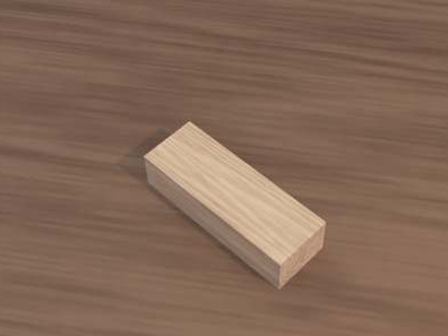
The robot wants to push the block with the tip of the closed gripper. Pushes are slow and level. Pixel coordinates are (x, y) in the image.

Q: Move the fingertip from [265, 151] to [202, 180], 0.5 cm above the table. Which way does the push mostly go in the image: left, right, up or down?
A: left

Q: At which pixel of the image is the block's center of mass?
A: [232, 201]

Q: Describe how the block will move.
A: It slides, and turns counterclockwise by about 25° (seen from above).
